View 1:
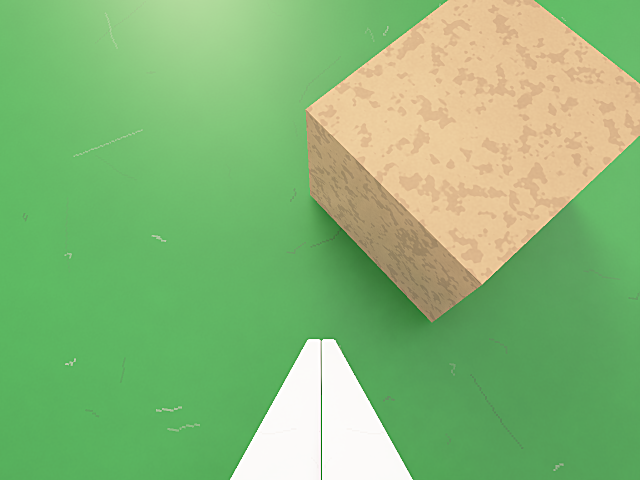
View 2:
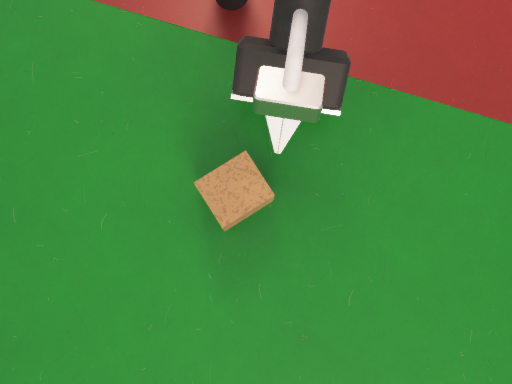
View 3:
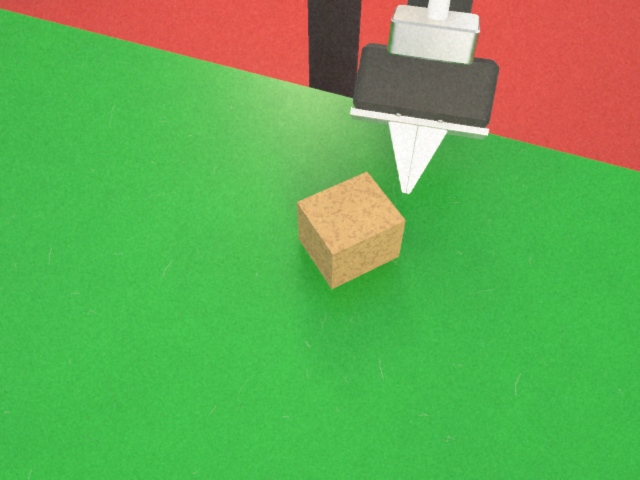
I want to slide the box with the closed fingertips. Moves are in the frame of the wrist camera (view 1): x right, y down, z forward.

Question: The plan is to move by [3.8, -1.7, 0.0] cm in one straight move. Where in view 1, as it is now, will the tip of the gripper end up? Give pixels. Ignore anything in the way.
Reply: [468, 284]

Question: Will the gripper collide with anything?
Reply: Yes

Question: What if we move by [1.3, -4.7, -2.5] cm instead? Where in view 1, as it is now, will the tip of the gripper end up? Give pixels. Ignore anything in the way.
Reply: [384, 148]
